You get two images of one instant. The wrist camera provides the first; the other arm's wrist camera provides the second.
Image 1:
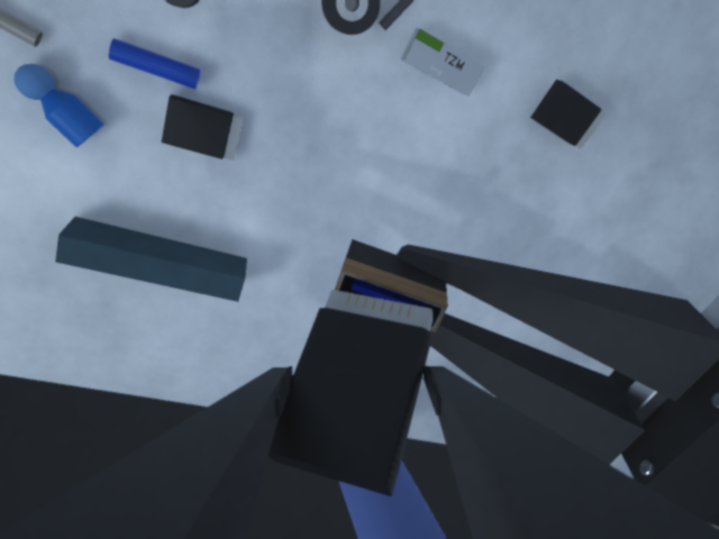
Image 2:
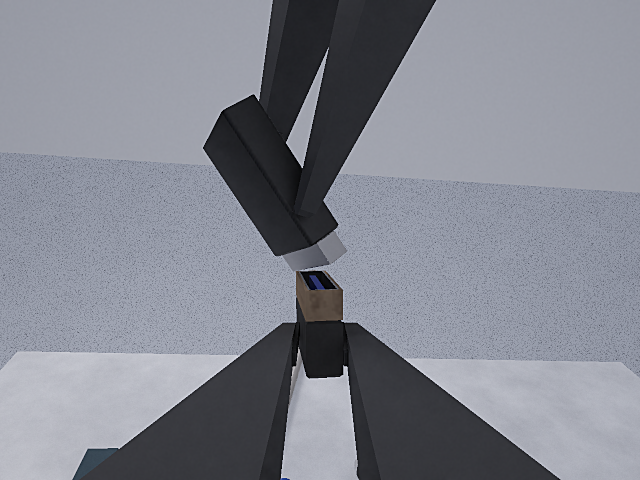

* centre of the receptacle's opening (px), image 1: (389, 301)
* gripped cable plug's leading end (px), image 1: (381, 304)
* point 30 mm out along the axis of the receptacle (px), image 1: (381, 360)
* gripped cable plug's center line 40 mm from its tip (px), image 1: (339, 437)
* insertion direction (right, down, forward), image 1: [0.12, -0.44, 0.89]
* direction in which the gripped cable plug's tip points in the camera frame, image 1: [0.29, -0.81, 0.51]
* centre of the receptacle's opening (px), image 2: (316, 279)
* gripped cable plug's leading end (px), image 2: (317, 262)
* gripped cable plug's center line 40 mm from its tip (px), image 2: (243, 150)
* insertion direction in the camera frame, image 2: [0.01, 1.00, 0.09]
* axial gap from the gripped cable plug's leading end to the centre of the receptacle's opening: 5 mm
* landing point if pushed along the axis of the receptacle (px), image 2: (318, 278)
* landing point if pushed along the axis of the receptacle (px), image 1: (382, 296)

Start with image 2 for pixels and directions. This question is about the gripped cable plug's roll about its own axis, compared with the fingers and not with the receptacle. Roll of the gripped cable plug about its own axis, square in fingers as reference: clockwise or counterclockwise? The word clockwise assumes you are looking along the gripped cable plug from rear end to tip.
counterclockwise

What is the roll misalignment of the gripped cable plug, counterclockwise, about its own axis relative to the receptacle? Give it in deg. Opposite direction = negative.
20

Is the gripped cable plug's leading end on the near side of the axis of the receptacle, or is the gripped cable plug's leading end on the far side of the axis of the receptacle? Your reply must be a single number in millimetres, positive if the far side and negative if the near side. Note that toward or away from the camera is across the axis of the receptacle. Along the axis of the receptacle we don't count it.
2

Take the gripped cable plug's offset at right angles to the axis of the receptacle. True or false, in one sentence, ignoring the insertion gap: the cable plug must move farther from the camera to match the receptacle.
False, it must not move farther from the camera.

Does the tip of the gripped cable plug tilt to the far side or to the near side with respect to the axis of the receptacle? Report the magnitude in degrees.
far side, 3 degrees

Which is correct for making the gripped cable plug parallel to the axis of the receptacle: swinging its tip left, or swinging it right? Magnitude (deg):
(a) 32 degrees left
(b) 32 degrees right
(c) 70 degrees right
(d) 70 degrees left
a

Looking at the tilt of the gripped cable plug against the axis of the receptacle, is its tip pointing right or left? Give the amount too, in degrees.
right, 32 degrees

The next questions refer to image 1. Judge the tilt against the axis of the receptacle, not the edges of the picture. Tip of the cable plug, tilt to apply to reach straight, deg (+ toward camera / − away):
-32°

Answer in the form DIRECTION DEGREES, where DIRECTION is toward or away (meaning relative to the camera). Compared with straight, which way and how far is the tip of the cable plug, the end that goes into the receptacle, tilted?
toward 32
